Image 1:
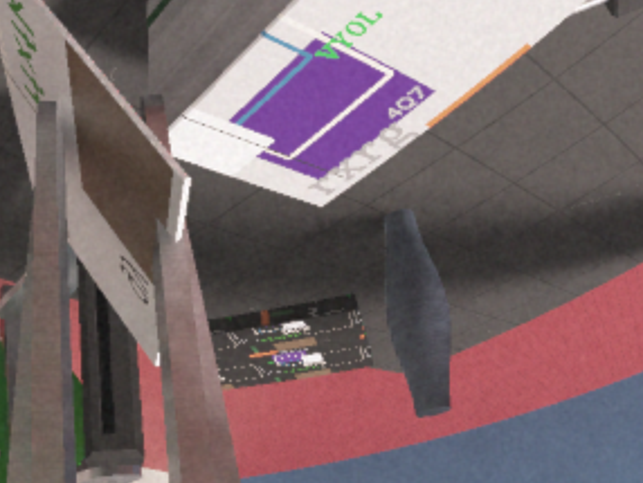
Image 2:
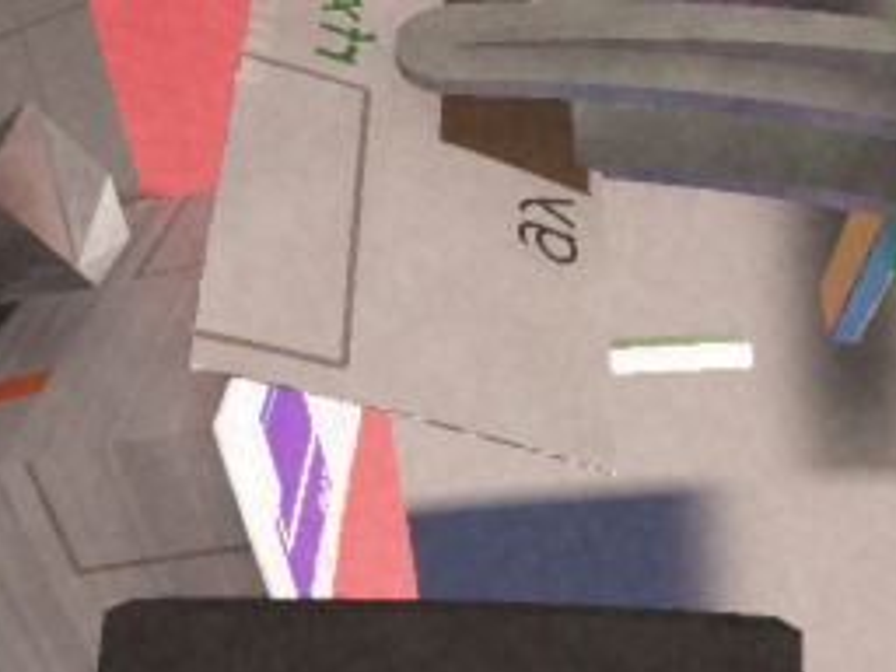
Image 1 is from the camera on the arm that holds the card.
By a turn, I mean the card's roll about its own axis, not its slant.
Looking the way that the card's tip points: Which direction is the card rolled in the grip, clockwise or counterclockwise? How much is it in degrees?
30° counterclockwise
